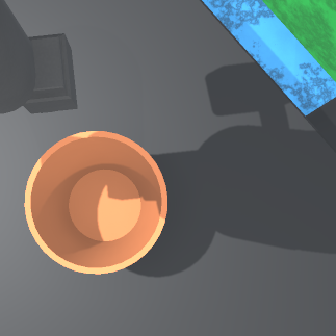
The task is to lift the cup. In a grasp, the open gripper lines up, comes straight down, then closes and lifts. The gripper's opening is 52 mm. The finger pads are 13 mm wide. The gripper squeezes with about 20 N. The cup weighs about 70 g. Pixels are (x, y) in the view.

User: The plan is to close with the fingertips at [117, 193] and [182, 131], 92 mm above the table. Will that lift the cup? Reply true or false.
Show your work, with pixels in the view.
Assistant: Way in: clear.
Between the pads: nothing. They close 3 mm short of it.
Answer: false
